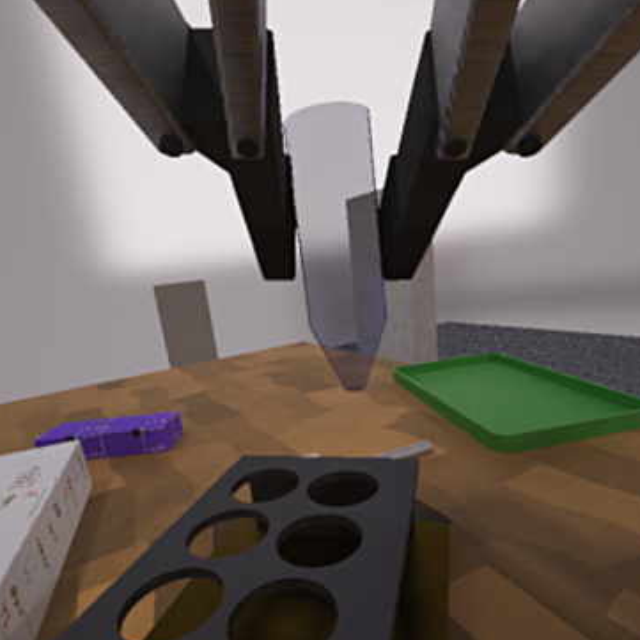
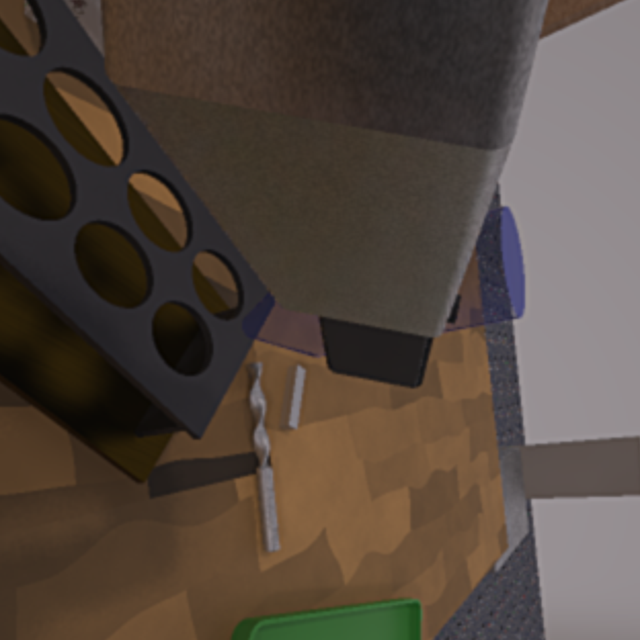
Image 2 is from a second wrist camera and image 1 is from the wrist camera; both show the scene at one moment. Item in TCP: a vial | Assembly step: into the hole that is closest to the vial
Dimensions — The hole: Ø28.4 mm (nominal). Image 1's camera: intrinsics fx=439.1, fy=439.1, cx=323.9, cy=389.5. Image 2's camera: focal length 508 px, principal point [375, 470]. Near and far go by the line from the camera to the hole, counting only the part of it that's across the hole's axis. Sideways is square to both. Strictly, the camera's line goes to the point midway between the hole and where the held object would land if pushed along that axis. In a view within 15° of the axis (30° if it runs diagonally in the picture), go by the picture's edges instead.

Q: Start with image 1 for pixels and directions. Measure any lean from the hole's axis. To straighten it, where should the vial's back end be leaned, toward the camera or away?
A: It should be leaned toward the camera.
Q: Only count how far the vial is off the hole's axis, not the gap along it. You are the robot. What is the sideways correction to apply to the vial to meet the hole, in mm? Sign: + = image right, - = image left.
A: -8.4 mm
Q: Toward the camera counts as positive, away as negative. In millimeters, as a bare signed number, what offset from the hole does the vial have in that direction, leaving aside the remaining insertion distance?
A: 5.9
